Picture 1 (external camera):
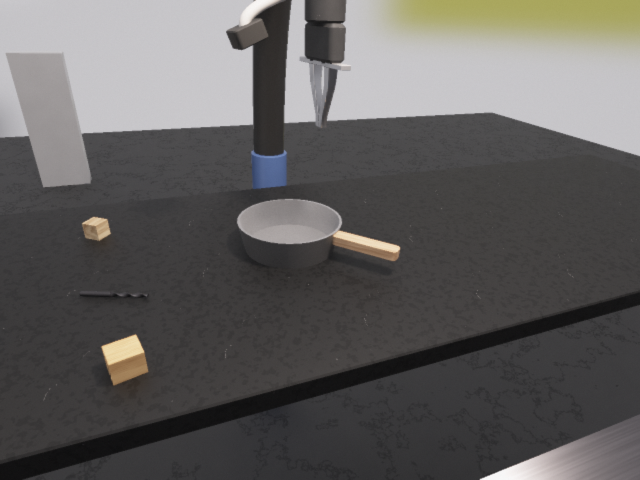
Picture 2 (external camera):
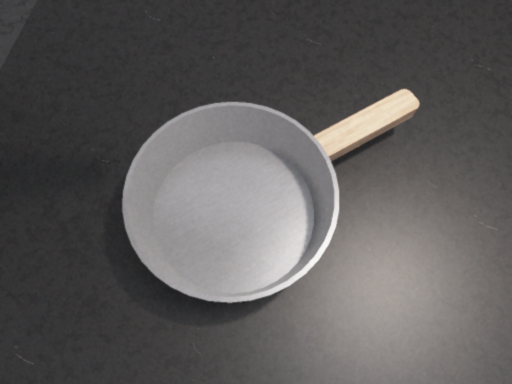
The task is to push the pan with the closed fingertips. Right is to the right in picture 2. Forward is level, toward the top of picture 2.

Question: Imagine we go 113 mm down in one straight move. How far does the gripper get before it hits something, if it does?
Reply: All the way
